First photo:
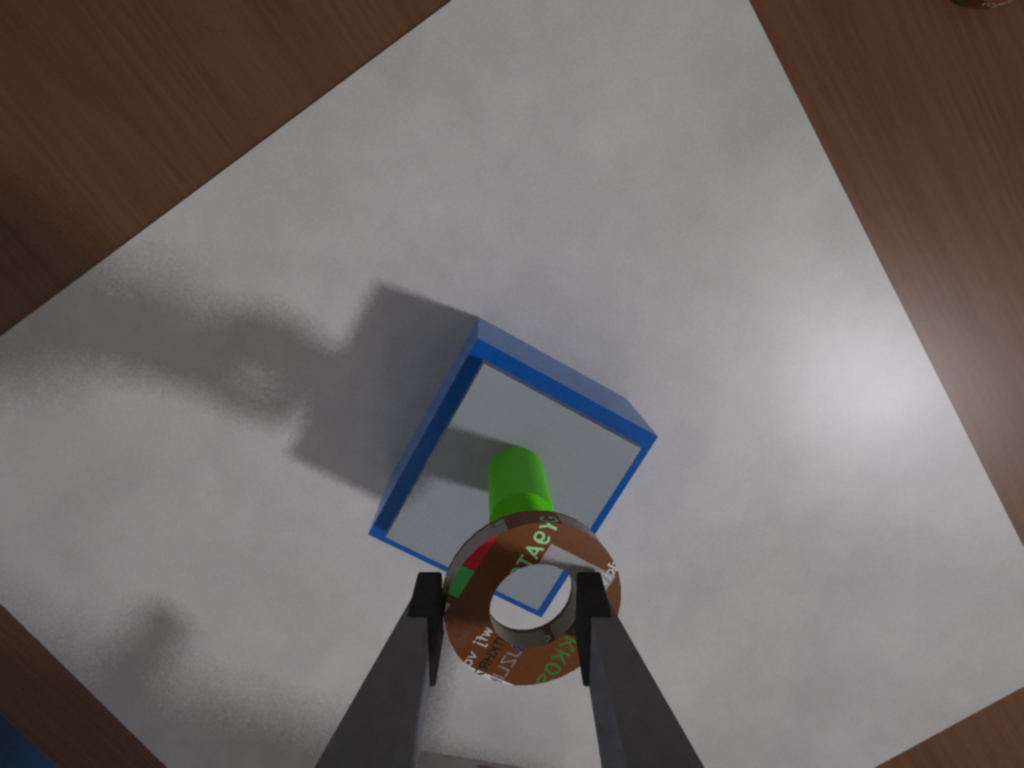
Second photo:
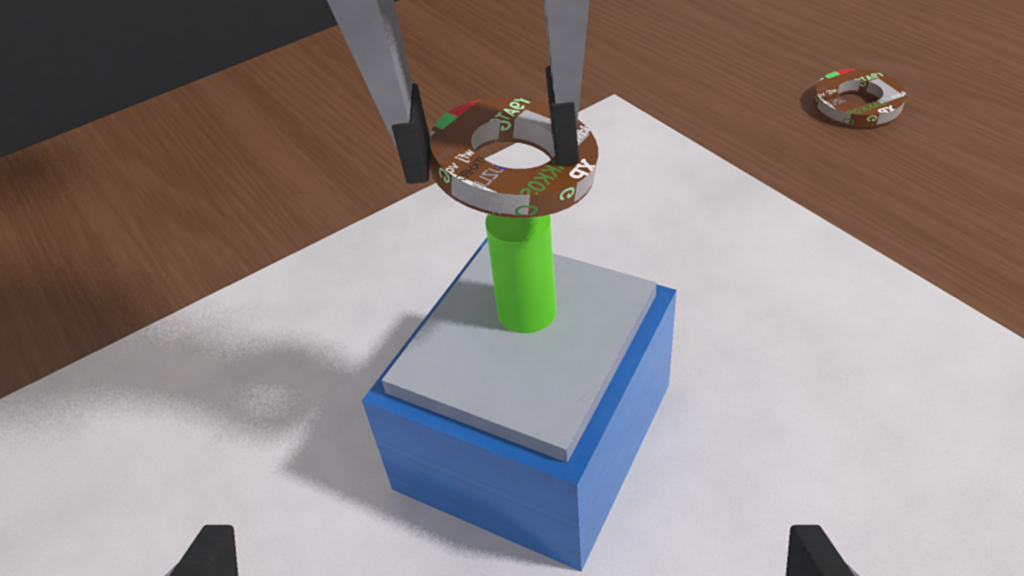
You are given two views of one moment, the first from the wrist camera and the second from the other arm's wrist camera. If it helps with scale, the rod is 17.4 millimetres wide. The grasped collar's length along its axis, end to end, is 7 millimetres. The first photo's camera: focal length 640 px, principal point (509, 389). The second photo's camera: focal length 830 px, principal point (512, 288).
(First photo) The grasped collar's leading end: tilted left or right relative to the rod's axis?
left

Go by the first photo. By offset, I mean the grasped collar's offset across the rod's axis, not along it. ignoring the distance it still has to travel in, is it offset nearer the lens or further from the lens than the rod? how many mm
further from the lens, 5.9 mm
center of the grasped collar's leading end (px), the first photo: (528, 590)
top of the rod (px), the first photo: (522, 523)
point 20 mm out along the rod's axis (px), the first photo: (527, 562)
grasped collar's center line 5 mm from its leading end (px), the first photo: (533, 602)
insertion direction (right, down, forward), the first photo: [-0.04, -0.25, 0.97]
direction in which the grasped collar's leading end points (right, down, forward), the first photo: [-0.20, -0.23, 0.95]
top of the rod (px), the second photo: (517, 220)
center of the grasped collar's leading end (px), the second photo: (512, 166)
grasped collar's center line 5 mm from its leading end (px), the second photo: (514, 148)
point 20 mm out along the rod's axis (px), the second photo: (511, 158)
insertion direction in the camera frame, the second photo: [0.08, 0.71, 0.70]
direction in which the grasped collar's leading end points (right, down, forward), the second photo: [-0.08, 0.72, 0.69]
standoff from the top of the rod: 22.0 mm
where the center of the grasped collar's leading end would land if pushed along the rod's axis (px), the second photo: (519, 234)
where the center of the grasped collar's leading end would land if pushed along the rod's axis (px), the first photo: (522, 544)
